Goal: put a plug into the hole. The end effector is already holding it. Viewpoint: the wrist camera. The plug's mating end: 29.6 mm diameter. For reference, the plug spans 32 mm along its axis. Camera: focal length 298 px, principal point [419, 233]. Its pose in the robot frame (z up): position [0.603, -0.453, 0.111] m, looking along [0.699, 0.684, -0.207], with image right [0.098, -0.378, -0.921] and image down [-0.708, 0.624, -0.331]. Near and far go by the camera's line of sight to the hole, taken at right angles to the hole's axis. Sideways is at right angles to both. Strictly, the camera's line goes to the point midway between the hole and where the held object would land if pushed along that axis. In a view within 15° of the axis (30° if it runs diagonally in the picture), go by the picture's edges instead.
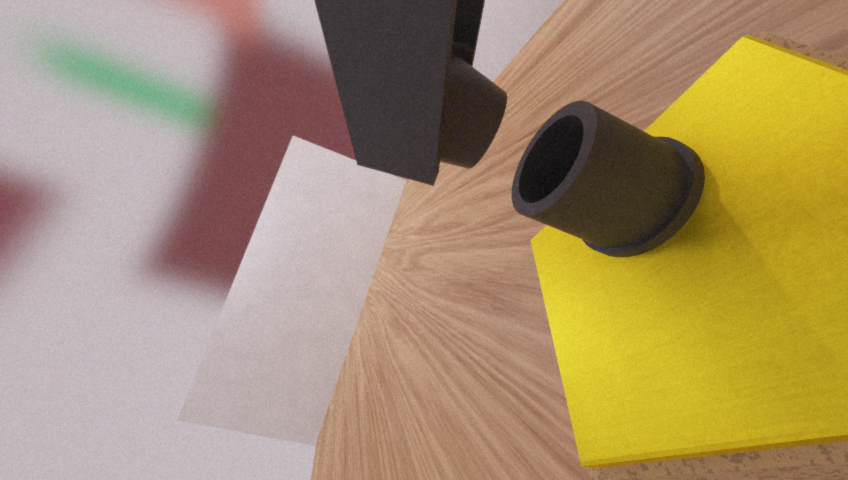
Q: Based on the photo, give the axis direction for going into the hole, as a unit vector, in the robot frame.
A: [0.00, 0.00, -1.00]

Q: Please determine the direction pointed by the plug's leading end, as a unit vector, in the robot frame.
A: [0.00, 0.00, -1.00]

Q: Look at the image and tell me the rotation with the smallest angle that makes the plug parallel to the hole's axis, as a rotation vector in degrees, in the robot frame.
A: [0, 0, 0]
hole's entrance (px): [546, 160]
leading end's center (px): [484, 131]
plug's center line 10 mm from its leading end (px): [455, 118]
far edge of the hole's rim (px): [529, 152]
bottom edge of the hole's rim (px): [523, 200]
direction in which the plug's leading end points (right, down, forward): [0.92, 0.33, 0.21]
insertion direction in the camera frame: [0.92, 0.33, 0.21]
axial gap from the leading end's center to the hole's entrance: 23.7 mm
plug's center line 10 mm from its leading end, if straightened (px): [455, 118]
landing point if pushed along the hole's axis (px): [547, 160]
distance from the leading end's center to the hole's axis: 0.1 mm
